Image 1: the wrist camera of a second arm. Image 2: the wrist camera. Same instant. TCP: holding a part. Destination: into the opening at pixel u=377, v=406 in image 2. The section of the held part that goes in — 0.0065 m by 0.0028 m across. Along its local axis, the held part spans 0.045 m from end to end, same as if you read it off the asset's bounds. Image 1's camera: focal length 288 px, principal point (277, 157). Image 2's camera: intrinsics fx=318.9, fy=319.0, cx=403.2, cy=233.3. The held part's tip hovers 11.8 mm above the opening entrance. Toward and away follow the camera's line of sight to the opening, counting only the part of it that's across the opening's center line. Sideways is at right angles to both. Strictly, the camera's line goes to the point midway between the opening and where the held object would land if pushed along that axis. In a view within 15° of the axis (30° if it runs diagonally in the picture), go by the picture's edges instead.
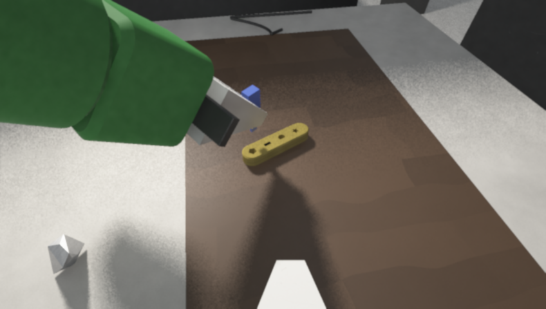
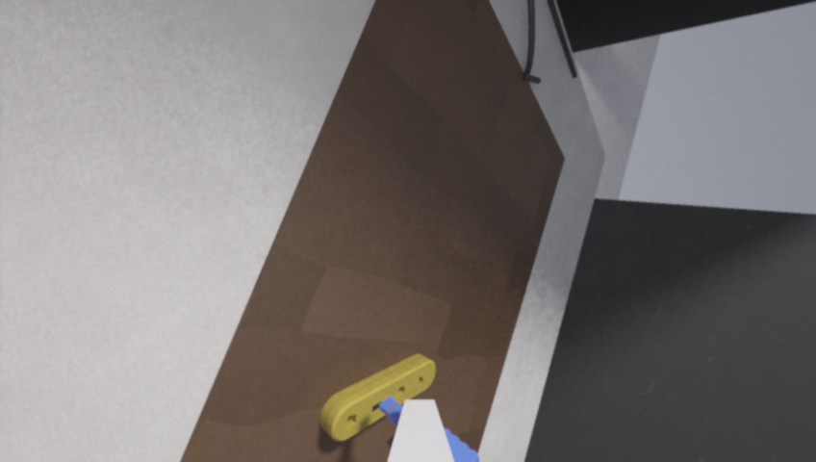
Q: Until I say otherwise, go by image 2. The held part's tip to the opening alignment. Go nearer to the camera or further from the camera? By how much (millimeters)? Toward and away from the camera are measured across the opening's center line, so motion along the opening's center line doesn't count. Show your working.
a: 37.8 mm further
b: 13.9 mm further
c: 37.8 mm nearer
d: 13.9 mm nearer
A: Image 2: tip at (384, 402), opening at (377, 406)
Image 1: tip at (253, 130), opening at (267, 143)
Let g be the gap along the axis, d the offset away from image 2's camera, and s the offset downward in image 2
s ≈ -3.1 mm
In image 2 it looks 1.8 mm out along the axis: 0.82 g + 0.57 d + 0.01 s = 1.8
In image 1 it looks -12.8 mm across the axis (right is positive): 0.97 d - 0.23 s = -12.8
Solving: g = 11.9 mm, d = -13.9 mm
Answer: b
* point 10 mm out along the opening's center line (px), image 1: (267, 136)
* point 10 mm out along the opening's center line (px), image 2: (391, 417)
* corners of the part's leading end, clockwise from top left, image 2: (378, 404), (389, 395), (390, 400), (379, 409)
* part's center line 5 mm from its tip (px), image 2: (392, 409)
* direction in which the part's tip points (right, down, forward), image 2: [-0.69, -0.20, 0.70]
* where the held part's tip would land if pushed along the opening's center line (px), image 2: (367, 389)
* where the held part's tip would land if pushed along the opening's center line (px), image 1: (253, 139)
